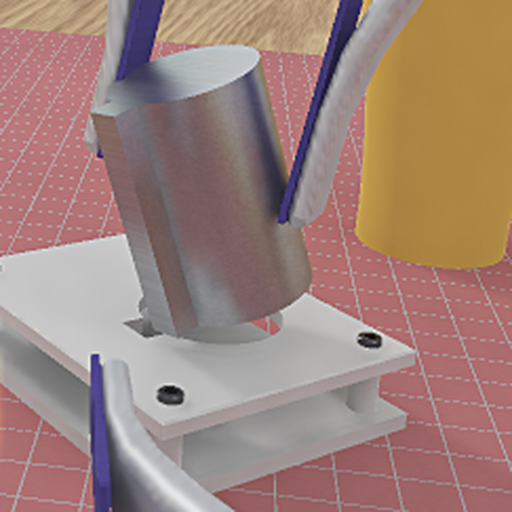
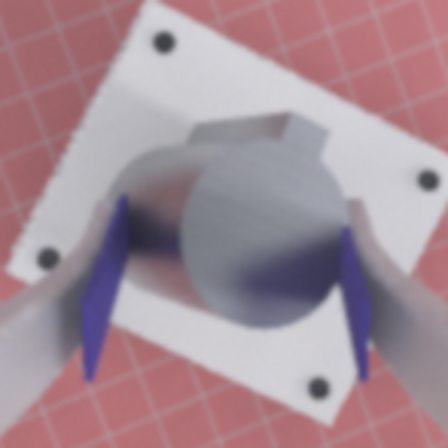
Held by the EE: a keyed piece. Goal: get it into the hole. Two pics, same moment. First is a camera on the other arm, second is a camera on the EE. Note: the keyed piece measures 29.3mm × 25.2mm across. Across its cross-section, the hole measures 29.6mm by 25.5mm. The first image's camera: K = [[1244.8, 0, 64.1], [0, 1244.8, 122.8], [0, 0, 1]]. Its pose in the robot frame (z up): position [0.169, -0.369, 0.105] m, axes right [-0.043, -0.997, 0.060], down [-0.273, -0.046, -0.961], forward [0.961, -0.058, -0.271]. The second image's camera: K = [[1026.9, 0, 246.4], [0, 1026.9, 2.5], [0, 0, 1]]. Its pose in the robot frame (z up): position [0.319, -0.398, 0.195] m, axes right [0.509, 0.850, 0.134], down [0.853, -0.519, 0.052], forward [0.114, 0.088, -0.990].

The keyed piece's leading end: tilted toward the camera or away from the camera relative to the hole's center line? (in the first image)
Away
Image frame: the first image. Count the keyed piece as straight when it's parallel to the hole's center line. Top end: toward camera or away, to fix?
away
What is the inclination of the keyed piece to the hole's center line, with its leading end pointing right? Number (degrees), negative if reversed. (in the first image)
18.6
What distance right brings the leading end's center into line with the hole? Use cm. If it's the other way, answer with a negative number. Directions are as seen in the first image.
-0.44
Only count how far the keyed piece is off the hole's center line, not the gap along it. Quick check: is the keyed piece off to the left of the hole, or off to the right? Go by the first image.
It's off to the right.
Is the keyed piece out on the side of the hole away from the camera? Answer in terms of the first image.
No
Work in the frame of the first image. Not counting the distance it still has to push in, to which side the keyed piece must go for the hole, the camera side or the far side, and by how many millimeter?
To the far side, 5.3 mm.
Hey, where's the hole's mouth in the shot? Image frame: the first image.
(210, 312)
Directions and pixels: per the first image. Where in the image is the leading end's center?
(238, 287)
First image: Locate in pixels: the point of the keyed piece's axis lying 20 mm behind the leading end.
(210, 181)
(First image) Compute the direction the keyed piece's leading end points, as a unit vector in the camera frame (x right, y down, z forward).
[0.27, 0.91, 0.30]
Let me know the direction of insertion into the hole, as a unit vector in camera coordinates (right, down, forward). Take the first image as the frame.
[-0.06, 0.96, 0.27]
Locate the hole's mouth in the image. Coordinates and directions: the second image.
(203, 228)
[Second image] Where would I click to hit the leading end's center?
(173, 220)
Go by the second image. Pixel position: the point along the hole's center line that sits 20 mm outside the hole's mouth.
(215, 261)
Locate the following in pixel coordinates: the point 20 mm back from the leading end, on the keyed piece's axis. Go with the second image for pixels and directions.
(216, 226)
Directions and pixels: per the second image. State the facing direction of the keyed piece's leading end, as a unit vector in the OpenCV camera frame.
[-0.39, 0.15, 0.91]
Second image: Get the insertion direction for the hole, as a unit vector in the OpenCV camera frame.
[-0.13, -0.05, 0.99]
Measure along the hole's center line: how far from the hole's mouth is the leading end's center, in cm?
0.75 cm
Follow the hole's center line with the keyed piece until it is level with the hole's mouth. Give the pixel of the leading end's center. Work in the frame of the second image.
(170, 209)
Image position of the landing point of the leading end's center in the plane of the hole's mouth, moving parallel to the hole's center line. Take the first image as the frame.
(234, 327)
